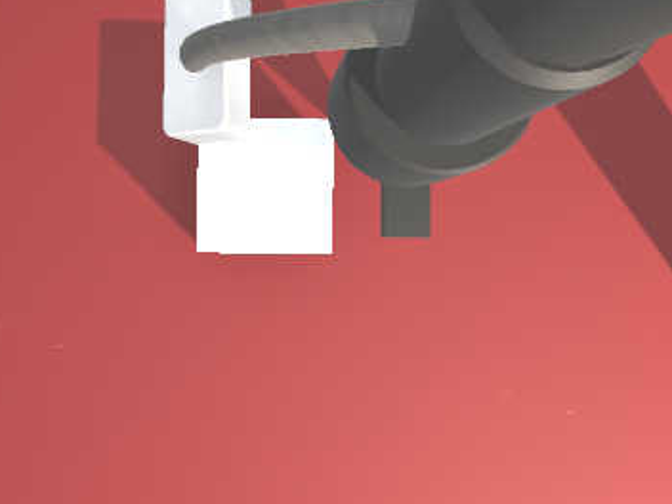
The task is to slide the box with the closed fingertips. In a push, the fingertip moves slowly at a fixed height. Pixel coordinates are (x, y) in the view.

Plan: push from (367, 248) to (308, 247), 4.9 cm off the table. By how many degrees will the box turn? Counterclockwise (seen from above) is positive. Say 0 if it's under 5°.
-12
